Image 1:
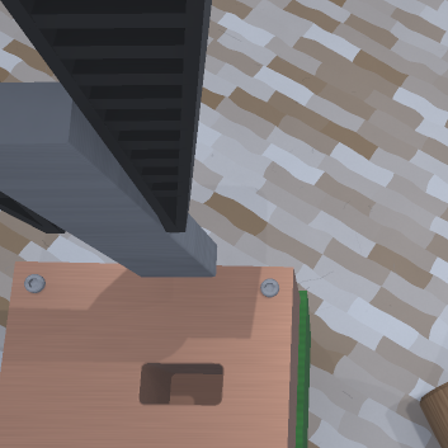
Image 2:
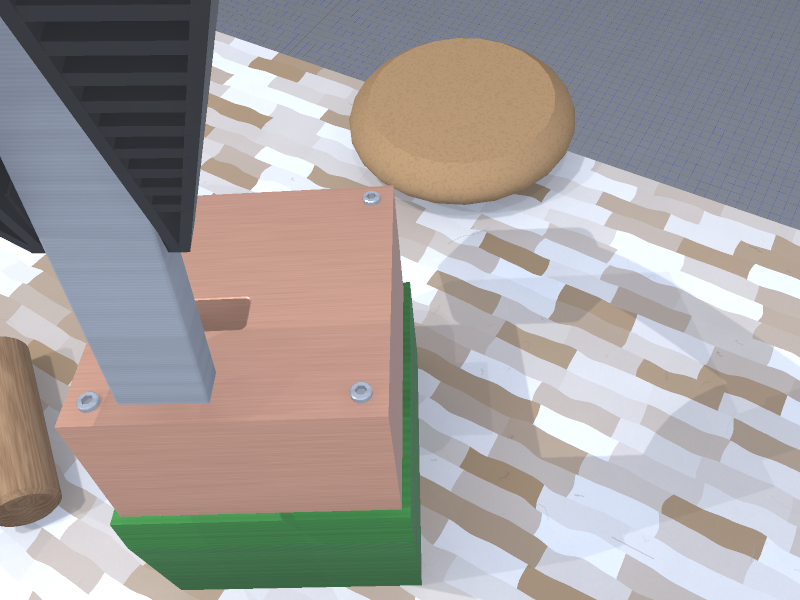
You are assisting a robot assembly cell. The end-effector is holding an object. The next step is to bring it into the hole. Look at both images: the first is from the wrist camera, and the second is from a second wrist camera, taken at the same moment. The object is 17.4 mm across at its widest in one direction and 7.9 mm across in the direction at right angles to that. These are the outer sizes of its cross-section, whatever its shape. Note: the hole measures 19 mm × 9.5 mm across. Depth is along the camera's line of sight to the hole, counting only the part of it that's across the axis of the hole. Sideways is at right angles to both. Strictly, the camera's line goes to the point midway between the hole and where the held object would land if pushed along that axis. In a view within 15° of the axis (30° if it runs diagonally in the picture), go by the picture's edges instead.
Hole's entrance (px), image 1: (181, 383)
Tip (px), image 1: (178, 260)
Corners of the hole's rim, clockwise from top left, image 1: (141, 362), (223, 363), (220, 404), (138, 404)
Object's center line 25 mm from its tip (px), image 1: (141, 229)
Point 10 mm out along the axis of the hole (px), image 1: (171, 380)
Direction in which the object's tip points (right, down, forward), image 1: [0.00, 0.21, 0.98]
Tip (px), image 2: (167, 387)
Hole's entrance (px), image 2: (206, 314)
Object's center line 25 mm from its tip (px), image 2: (131, 294)
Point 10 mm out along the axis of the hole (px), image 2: (193, 283)
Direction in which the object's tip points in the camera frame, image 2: [0.01, 0.69, 0.72]
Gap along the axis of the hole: 10.0 mm
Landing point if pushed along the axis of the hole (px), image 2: (182, 417)
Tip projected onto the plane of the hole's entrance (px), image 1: (187, 270)
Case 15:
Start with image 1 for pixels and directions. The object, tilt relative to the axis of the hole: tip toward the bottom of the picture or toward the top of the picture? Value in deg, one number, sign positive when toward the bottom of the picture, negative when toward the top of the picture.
-1
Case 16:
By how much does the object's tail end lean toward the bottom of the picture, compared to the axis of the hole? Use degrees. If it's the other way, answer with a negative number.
1
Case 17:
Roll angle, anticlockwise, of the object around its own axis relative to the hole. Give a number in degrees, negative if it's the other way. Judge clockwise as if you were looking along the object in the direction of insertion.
1
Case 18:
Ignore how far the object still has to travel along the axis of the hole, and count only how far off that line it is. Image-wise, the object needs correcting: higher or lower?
Lower
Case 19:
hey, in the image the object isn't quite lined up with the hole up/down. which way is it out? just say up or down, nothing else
up
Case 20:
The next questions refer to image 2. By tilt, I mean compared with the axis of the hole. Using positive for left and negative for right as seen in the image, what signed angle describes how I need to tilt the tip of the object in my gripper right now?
-4°
